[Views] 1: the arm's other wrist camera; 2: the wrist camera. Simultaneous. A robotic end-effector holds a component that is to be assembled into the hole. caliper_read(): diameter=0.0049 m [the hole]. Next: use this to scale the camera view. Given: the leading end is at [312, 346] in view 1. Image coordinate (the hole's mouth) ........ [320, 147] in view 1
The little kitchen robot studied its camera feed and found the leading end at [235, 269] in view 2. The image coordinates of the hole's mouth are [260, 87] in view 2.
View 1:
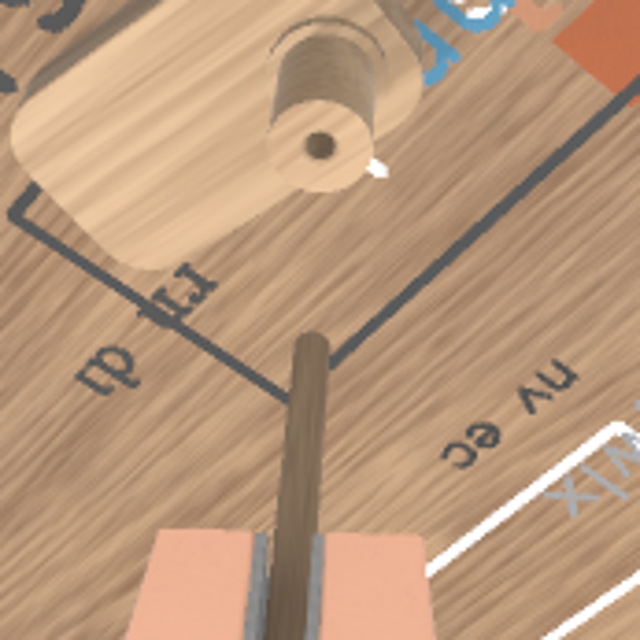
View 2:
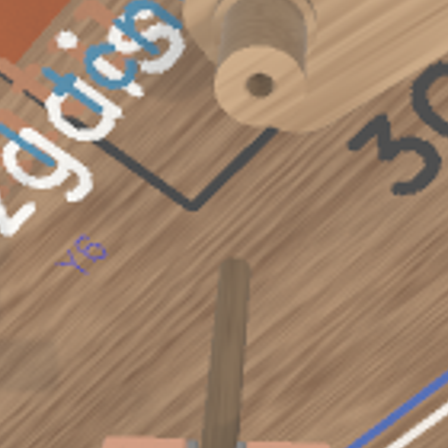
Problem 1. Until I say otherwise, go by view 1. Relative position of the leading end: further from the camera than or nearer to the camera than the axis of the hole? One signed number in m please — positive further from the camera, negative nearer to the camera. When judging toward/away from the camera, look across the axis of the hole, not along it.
-0.0017
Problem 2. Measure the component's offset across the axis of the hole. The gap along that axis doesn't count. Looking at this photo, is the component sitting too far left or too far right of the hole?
It's sitting too far right.
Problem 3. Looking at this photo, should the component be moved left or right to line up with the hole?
It should be moved left.
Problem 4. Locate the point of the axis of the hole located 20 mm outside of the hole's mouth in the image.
[313, 218]
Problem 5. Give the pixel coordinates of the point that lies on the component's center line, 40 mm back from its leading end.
[290, 592]
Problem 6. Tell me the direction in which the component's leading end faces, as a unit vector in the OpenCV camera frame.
[0.04, -0.56, 0.83]
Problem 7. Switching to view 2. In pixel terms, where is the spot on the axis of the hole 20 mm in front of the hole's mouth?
[255, 146]
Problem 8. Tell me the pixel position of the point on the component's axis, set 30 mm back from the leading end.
[222, 417]
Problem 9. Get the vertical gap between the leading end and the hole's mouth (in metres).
0.0515 m
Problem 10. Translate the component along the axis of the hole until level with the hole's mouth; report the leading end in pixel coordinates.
[250, 94]
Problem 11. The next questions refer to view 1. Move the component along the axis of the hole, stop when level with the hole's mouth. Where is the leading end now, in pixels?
[330, 138]
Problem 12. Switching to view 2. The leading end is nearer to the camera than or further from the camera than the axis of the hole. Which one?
Further
